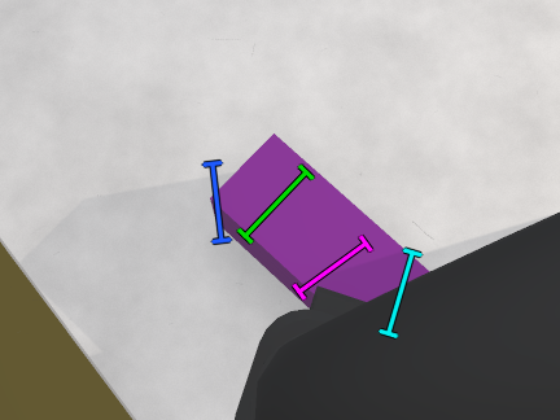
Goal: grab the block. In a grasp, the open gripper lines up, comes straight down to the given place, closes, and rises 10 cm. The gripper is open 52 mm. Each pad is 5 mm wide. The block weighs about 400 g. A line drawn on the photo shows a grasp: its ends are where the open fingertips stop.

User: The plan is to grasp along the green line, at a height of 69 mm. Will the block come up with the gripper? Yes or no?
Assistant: No
